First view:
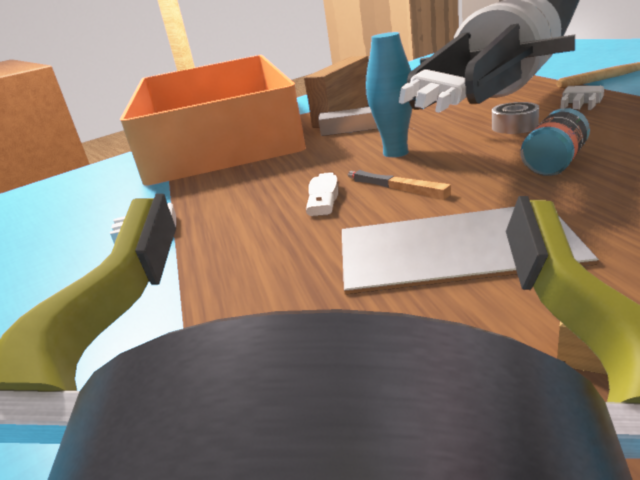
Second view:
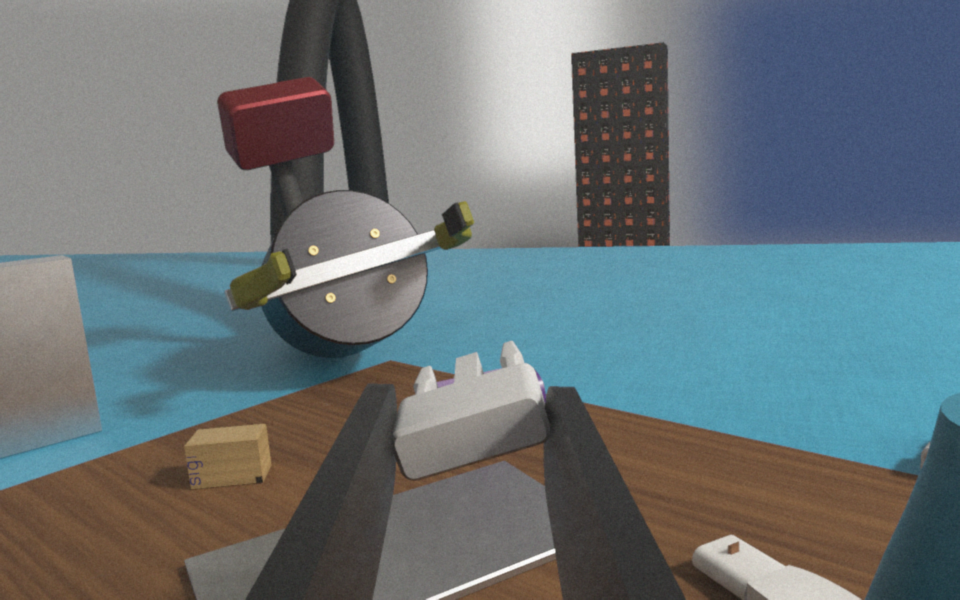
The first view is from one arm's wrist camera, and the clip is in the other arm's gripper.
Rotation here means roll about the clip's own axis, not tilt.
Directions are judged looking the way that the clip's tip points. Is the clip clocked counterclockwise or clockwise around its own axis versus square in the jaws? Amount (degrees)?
19 deg counterclockwise
